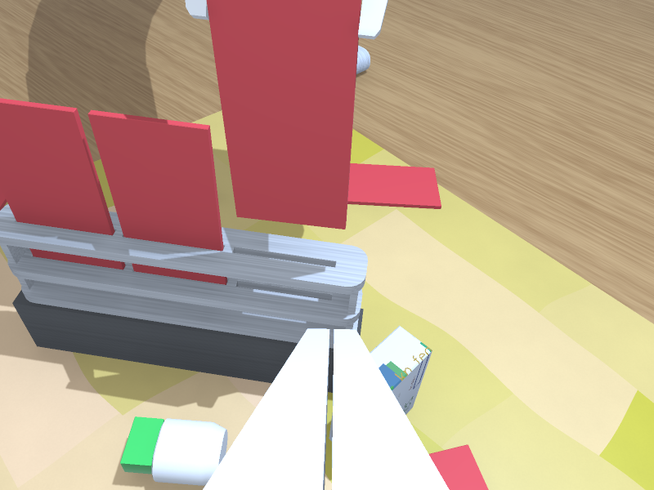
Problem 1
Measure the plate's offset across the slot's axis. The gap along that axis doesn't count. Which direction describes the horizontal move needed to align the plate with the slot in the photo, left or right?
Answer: Left
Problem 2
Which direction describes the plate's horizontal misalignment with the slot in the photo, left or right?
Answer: Right
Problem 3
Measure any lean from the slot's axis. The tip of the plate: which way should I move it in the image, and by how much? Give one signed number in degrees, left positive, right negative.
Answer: 2.1°
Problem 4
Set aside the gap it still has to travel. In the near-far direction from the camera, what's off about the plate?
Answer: It's too near the camera.
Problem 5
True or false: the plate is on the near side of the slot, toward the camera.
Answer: True
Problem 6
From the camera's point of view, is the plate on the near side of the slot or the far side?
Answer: The near side.
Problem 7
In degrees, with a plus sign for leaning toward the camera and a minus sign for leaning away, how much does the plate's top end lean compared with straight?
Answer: +1.7°
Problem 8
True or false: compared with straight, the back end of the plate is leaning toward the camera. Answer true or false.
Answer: true
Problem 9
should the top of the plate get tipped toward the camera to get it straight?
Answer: no
